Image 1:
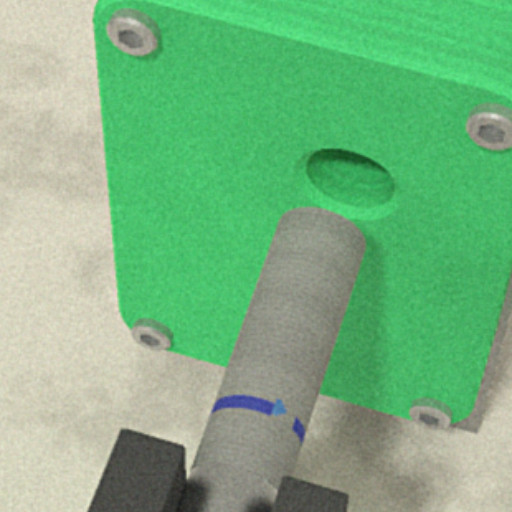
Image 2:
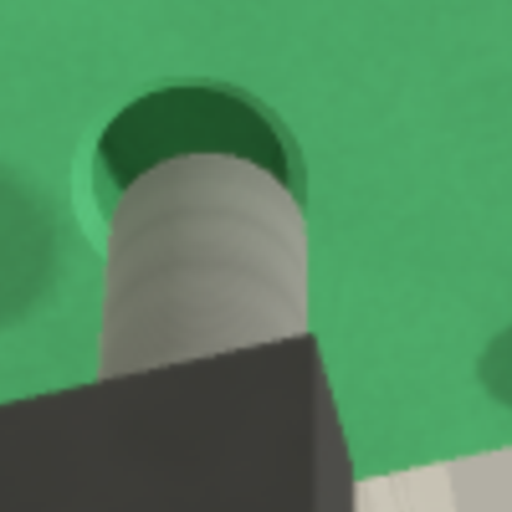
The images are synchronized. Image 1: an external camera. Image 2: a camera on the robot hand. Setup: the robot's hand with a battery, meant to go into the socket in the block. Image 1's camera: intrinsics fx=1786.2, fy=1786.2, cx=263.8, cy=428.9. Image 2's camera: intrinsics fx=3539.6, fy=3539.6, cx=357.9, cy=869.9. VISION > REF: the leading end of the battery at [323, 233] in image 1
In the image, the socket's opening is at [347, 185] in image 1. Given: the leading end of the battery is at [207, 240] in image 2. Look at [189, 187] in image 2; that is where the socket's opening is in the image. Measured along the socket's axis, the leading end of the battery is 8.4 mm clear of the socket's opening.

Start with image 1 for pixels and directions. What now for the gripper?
Move the battery 0.8 mm right and 1.3 mm farther from the camera. Then guide it straight in.
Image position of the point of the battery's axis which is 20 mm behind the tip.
[274, 376]
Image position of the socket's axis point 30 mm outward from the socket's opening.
[271, 395]
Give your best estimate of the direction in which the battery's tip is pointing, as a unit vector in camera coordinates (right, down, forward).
[0.28, -0.84, 0.47]
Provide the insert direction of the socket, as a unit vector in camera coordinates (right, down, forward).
[0.30, -0.84, 0.46]
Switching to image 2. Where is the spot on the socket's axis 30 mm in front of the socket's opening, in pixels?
[173, 458]
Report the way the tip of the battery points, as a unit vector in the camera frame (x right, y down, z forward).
[-0.02, -0.61, 0.80]
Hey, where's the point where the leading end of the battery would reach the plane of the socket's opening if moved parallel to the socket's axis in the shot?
[211, 171]
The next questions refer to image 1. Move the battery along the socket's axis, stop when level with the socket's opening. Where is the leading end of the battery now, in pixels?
[343, 176]
